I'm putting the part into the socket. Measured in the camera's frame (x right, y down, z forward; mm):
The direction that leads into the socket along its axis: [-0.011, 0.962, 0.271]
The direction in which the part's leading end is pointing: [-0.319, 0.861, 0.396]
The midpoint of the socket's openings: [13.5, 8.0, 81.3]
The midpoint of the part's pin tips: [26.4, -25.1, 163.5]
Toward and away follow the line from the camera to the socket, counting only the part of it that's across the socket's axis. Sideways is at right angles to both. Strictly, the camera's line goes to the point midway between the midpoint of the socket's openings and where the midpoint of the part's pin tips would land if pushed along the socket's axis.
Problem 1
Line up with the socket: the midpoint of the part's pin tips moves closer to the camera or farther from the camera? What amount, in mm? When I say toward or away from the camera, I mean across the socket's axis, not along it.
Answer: 89.0 mm closer
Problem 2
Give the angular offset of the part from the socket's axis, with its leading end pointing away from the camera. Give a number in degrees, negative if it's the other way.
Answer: 6
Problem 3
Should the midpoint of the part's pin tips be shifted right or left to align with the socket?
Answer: right
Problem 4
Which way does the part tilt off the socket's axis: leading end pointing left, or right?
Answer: left
